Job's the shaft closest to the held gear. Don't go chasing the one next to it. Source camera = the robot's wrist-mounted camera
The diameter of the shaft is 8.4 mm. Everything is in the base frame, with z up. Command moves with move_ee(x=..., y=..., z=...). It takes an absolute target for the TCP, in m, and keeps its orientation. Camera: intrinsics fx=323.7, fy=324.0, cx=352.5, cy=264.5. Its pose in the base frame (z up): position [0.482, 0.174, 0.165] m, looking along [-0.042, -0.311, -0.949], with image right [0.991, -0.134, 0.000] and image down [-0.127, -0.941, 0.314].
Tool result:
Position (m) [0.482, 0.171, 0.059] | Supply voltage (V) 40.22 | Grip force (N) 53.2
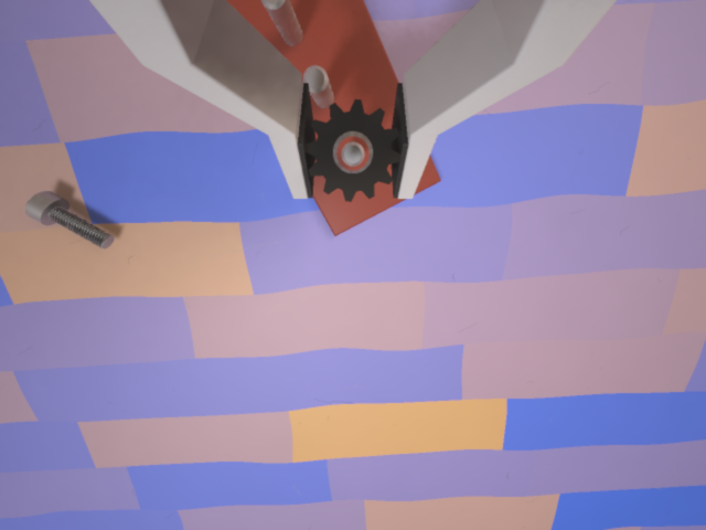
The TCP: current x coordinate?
0.482 m
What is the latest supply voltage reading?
40.22 V
